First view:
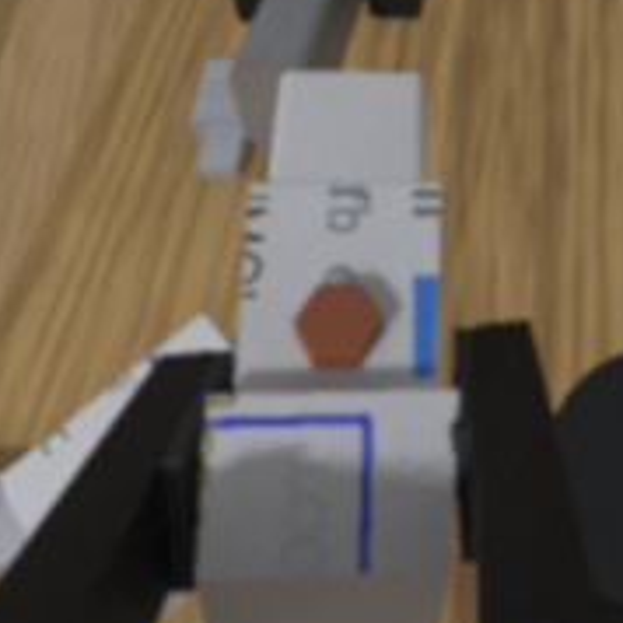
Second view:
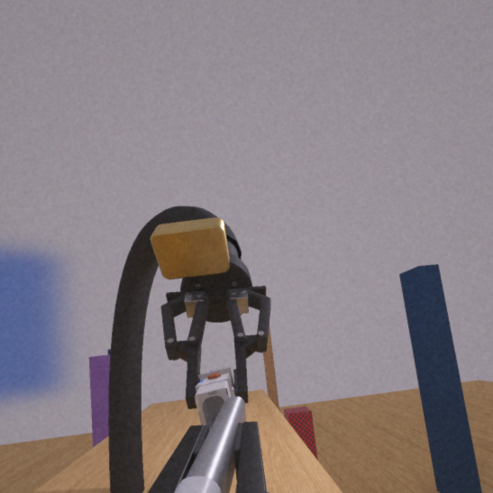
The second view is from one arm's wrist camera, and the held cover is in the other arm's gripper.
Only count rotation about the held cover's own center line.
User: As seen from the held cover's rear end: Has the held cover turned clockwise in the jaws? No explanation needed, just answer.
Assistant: yes
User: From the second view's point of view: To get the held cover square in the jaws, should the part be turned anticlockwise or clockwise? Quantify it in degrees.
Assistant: 8.5° clockwise
